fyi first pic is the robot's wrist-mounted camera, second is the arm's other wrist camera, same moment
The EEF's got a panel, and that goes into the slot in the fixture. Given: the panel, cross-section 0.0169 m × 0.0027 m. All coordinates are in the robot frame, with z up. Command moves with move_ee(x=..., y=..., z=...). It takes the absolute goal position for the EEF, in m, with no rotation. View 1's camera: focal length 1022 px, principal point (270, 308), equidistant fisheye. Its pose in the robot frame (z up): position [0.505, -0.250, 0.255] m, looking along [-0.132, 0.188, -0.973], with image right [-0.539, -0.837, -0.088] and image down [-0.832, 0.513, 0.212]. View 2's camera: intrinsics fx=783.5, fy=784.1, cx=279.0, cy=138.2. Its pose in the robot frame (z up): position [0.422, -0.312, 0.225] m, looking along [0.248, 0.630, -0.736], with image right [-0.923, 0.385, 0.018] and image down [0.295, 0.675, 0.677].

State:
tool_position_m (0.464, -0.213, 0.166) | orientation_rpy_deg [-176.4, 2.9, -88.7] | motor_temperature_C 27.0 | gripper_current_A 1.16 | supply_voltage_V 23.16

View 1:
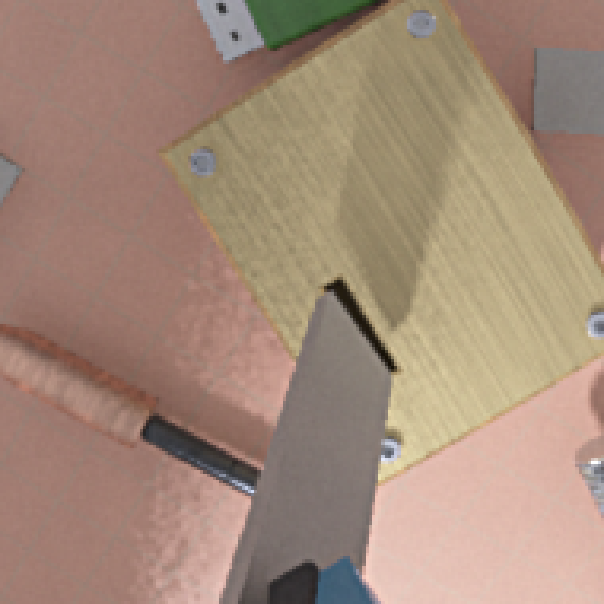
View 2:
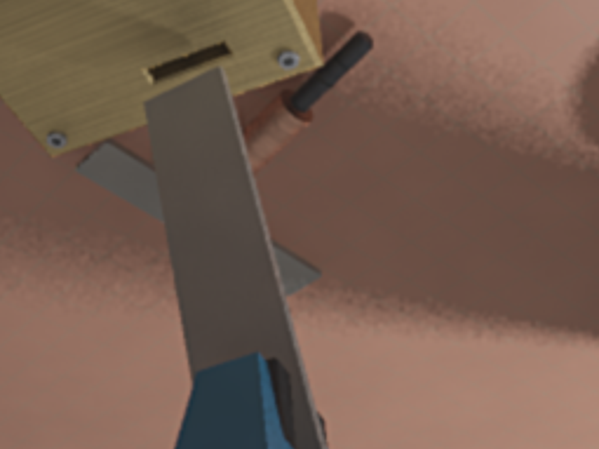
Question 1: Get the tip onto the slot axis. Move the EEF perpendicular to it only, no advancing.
move_ee(x=0.463, y=-0.214, z=0.166)
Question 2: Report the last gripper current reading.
1.16 A
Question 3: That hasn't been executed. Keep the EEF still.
move_ee(x=0.464, y=-0.213, z=0.166)
